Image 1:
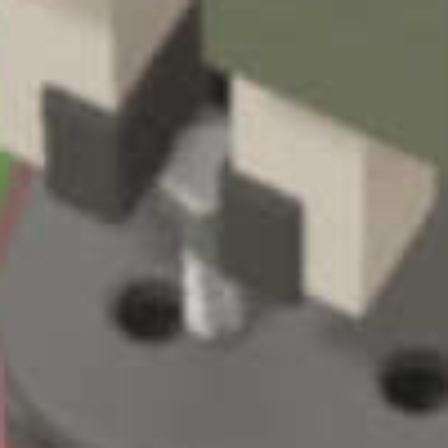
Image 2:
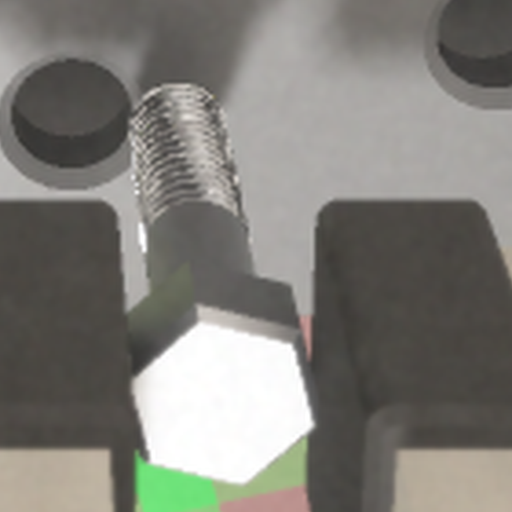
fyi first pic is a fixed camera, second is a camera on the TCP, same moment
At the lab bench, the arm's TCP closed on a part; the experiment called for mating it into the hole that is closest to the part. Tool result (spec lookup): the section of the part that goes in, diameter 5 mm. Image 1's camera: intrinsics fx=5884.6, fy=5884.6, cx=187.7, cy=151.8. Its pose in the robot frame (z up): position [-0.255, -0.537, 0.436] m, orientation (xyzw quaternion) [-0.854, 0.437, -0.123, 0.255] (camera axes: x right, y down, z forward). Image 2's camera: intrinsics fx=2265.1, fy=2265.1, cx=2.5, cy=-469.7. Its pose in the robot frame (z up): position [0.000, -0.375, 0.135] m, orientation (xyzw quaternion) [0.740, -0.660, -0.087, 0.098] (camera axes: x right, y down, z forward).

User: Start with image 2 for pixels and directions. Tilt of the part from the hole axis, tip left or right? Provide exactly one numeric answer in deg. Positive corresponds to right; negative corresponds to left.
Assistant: 0
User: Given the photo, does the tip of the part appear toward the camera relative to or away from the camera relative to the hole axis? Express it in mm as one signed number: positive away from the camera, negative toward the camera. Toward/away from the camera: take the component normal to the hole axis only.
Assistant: -0.3
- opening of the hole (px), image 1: (152, 305)
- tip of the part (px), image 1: (214, 313)
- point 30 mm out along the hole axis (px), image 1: (145, 100)
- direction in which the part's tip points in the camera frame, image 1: [0.01, 0.54, 0.84]
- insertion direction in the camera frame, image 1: [0.01, 0.54, 0.84]
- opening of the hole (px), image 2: (72, 122)
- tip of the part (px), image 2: (176, 123)
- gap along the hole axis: 1.7 mm
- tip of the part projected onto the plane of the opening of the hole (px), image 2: (174, 106)
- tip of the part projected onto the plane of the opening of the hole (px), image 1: (214, 323)
